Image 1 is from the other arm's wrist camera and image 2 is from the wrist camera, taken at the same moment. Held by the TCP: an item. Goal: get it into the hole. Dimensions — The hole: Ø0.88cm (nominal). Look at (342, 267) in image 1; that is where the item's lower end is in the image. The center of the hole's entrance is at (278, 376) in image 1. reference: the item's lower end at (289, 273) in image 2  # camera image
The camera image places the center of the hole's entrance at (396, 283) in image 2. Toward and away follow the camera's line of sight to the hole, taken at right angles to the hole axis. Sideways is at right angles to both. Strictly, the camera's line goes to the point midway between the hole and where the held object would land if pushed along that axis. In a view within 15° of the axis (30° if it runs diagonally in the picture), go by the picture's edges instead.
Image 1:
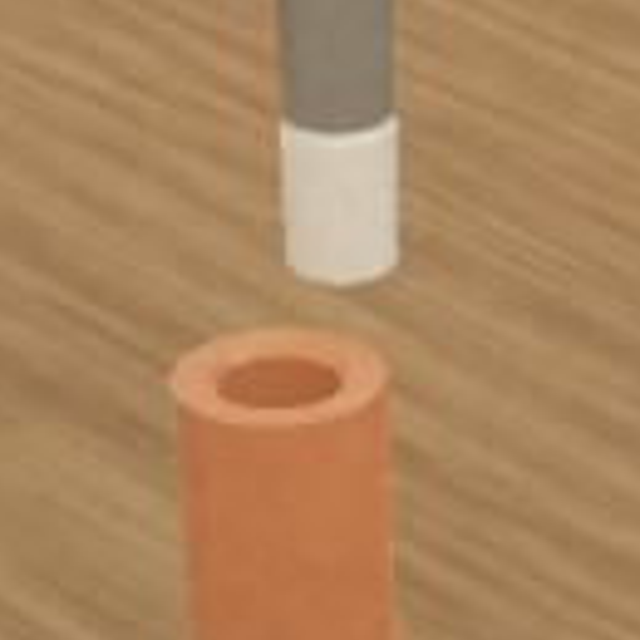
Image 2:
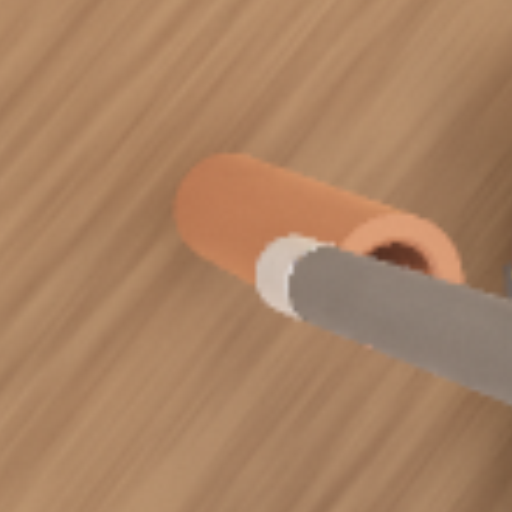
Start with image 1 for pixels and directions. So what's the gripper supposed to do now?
Swing the item's tail end 2° further from the camera, pivoting on its leading end. Shift the item 4.9 mm to the left and 11.8 mm nearer to the camera. Then push it straight in.

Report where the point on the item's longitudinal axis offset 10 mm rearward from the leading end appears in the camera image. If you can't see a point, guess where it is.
(338, 147)

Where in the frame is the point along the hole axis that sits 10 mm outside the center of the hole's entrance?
(272, 251)

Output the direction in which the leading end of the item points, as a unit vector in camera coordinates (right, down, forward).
[-0.08, 0.86, 0.51]

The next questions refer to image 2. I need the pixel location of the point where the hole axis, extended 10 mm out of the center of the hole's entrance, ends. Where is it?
(423, 295)

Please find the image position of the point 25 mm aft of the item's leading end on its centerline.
(362, 299)

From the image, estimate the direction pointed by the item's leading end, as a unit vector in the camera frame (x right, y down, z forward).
[-0.38, 0.01, 0.93]

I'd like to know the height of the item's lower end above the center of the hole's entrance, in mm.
2.7

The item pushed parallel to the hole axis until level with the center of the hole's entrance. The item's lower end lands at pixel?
(283, 270)

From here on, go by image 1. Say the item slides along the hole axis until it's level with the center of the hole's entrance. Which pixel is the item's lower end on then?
(343, 300)
